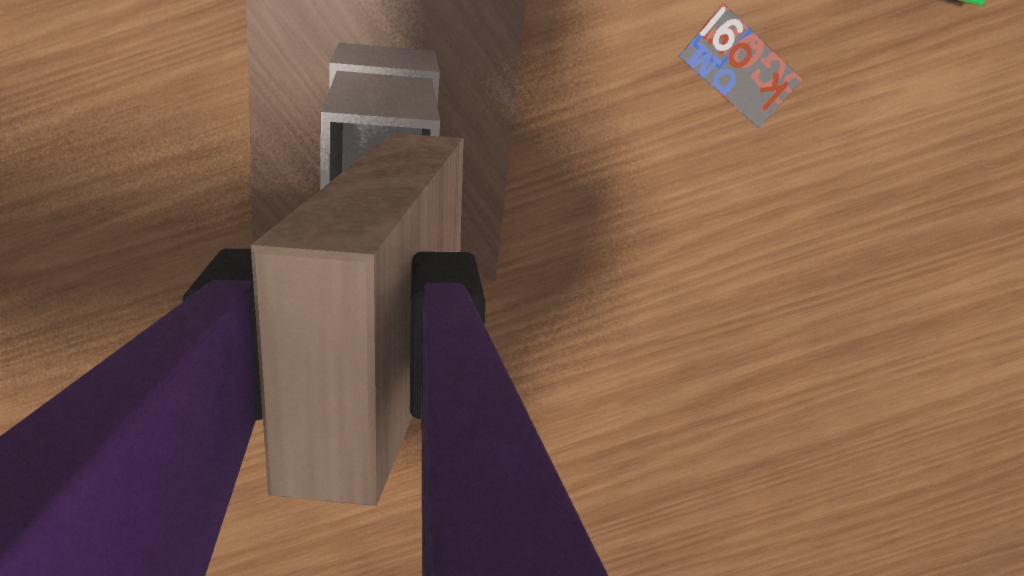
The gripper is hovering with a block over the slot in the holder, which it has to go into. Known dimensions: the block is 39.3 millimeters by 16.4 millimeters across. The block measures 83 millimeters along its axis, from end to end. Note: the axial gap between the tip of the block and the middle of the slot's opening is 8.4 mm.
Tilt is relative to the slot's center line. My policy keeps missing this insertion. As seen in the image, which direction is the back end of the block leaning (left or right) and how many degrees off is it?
Left, 12 degrees
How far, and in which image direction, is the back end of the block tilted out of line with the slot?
12° to the left
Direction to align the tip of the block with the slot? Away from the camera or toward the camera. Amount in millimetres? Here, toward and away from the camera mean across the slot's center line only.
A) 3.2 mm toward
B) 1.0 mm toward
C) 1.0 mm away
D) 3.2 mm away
D
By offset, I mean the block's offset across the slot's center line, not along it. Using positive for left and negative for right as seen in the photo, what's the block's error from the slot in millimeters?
-11.8 mm
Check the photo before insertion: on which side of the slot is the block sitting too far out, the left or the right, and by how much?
The right, 11.8 mm
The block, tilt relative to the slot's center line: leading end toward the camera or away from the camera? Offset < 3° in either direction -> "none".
away
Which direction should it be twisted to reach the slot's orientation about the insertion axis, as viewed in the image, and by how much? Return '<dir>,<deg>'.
clockwise,3
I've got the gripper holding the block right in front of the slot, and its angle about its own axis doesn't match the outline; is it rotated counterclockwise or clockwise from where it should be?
It's rotated 3° counterclockwise from where it should be.
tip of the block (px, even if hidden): (426, 218)
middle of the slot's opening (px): (377, 218)
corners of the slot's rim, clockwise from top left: (330, 121), (430, 129), (419, 304), (327, 300)
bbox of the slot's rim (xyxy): [327, 121, 430, 304]
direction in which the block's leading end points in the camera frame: [0.09, -0.35, 0.93]
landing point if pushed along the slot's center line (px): (425, 206)
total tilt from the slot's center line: 13°
